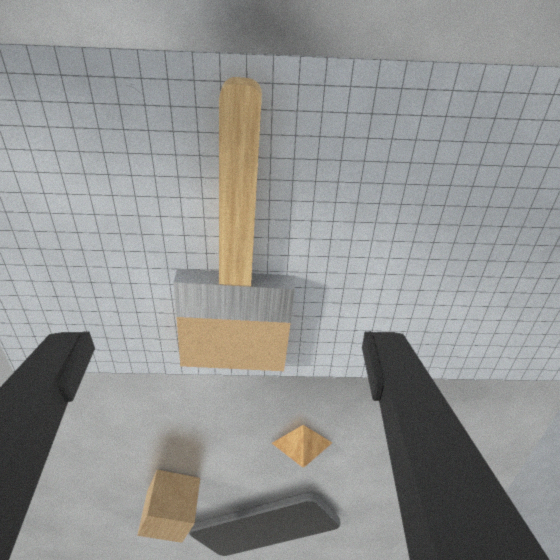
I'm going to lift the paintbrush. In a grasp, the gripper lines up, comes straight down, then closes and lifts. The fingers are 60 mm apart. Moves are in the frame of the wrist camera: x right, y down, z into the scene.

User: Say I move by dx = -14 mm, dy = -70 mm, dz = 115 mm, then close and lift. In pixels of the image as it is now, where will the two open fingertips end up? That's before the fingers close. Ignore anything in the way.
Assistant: (162, 160) and (289, 161)

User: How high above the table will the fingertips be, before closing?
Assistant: 7 mm

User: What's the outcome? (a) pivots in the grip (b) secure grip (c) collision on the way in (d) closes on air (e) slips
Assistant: b
